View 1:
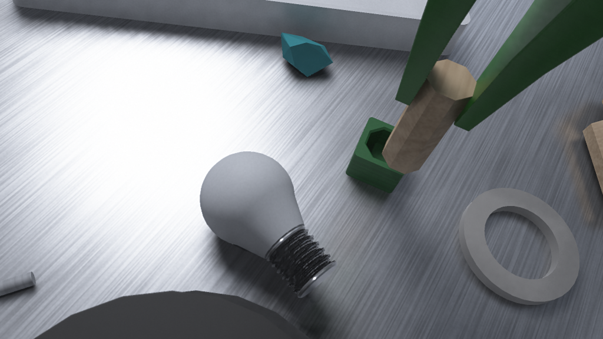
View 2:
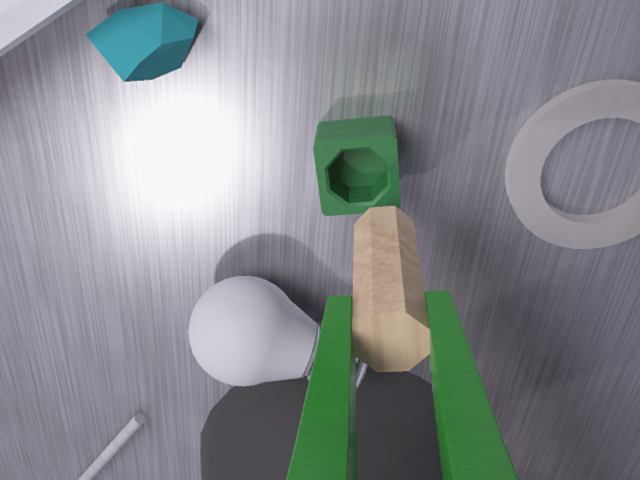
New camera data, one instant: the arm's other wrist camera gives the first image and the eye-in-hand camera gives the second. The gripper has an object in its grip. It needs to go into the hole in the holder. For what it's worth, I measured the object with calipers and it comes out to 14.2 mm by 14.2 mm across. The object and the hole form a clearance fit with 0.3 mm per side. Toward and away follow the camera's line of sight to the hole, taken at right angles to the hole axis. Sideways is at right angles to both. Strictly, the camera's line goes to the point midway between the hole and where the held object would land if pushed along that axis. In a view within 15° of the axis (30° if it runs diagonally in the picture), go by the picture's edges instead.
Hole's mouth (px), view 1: [386, 145]
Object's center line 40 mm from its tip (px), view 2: [391, 340]
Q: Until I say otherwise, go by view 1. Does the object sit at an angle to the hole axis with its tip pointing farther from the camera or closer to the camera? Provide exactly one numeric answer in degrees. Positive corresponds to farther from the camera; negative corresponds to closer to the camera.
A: 0
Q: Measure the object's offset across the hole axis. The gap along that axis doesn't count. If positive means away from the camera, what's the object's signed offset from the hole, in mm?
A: -9 mm
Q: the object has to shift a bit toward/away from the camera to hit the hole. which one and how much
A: away, 9 mm
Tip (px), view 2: [384, 232]
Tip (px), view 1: [402, 155]
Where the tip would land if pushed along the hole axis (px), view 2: [382, 211]
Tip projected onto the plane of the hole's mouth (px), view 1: [392, 170]
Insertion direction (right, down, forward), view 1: [-0.16, 0.50, 0.85]
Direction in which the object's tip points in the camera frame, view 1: [-0.16, 0.50, 0.85]
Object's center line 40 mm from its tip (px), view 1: [450, 81]
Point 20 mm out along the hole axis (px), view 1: [404, 113]
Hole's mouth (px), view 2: [357, 177]
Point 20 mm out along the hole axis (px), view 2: [357, 216]
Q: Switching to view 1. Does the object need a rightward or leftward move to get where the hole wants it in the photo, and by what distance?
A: Leftward, 7 mm
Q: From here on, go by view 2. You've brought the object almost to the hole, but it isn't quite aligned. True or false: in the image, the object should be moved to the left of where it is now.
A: True
